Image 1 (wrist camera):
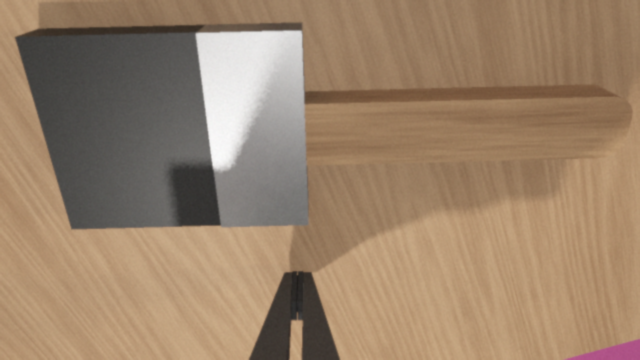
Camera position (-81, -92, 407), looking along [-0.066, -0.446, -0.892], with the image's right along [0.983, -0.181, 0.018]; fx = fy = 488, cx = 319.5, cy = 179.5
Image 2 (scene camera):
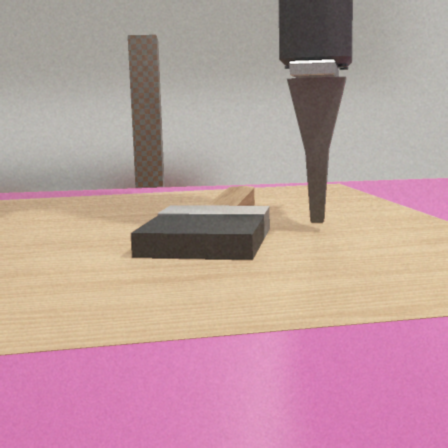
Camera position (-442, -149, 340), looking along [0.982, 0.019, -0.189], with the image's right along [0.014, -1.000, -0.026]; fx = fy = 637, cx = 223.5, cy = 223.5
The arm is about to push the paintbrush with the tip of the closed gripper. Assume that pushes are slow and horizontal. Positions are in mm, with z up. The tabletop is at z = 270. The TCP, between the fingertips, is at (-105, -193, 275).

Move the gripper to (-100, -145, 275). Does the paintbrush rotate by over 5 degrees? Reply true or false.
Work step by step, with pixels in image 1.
The push goes from (298, 278) to (282, 146).
In image 1, it goes mostly up.
The center of mass is at (276, 129).
The push's line passes through the center of mass.
Pushing up, through the center of mass, slides it with almost no turn.
Answer: false

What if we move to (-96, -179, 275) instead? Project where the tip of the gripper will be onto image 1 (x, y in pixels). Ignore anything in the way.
(317, 241)
